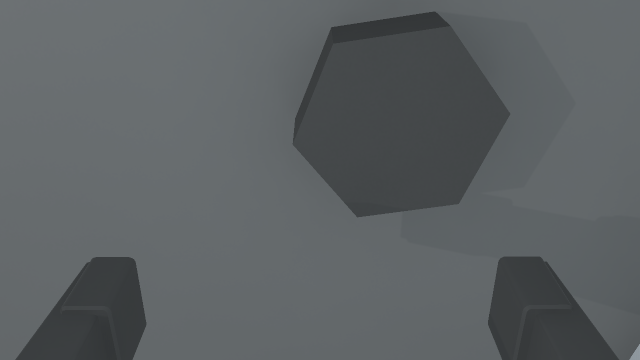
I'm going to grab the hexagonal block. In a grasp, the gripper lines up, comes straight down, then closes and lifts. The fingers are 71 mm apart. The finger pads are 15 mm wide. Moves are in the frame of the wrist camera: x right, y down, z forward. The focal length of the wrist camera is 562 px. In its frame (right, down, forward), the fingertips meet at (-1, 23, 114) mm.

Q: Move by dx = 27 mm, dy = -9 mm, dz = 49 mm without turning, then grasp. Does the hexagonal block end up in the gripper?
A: No

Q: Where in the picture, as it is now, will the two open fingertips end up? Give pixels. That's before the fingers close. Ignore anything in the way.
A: (287, 226) and (532, 226)

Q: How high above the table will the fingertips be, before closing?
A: 11 mm

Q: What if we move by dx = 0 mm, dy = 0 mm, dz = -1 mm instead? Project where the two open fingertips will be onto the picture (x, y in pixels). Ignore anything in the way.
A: (140, 293) and (493, 292)

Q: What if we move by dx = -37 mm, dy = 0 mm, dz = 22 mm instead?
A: (15, 274) and (310, 274)

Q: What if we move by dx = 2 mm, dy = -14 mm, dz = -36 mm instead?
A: (74, 243) and (585, 242)
